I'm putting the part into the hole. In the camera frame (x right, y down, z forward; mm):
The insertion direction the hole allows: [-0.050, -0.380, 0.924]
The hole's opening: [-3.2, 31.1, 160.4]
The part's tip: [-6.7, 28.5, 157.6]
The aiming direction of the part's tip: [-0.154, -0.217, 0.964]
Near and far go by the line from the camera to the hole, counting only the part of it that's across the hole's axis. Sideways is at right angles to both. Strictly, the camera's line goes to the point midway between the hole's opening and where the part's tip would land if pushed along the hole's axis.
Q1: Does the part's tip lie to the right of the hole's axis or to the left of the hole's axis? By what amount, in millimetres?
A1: 4 mm left
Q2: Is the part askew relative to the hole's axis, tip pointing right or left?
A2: Left
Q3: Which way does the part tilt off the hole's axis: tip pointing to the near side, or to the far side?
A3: Far side
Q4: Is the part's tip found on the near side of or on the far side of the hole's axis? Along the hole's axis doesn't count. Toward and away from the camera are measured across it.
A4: Near side
